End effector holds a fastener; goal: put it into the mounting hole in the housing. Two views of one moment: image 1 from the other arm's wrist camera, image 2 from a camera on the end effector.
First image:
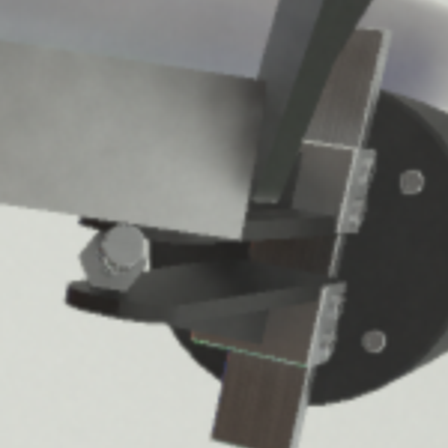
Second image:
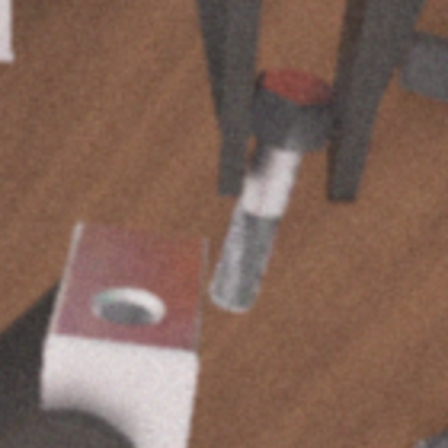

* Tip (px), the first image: x=124, y=245
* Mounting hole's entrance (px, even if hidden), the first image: x=145, y=149
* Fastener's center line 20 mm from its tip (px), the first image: x=115, y=256
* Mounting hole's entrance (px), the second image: x=127, y=307
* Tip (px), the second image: x=231, y=297
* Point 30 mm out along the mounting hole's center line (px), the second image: x=152, y=87
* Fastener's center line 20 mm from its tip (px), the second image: x=274, y=163
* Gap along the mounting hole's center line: 3.2 mm
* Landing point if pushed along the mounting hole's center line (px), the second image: x=228, y=319
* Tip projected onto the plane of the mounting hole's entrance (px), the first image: x=127, y=246
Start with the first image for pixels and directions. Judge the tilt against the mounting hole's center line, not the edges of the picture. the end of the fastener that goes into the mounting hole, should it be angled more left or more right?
right
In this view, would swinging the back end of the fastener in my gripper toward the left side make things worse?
No
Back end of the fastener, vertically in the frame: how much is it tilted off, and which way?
7.7°, down
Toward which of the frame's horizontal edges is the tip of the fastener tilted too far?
Toward the top edge
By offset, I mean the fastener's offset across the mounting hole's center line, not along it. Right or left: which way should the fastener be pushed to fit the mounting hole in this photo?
It should be pushed to the right.
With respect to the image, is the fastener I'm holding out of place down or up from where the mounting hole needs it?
down
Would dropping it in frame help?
No
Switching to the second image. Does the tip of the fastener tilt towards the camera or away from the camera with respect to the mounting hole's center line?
Away
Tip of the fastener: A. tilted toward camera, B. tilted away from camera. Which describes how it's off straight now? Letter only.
B
